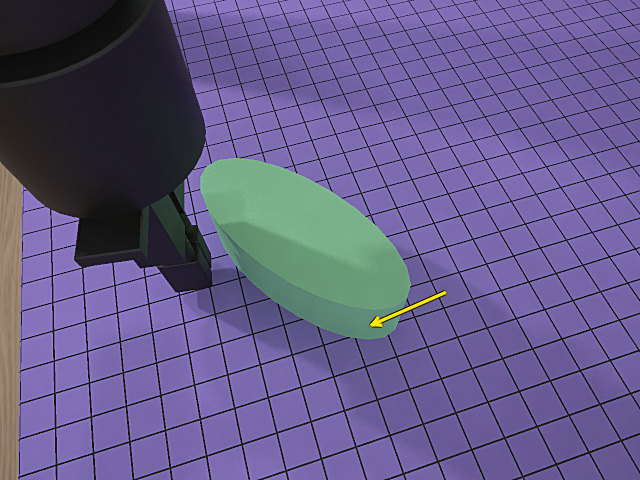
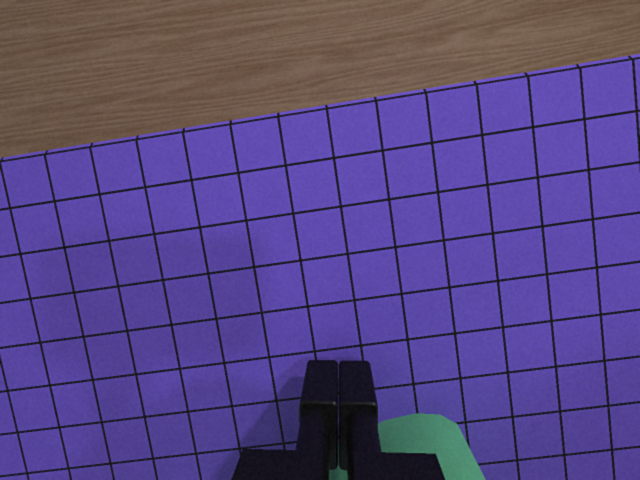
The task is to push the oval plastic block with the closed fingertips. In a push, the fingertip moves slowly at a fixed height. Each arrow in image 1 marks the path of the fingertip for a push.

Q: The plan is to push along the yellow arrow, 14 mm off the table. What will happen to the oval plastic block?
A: It slides, and turns clockwise by about 20° (seen from above).
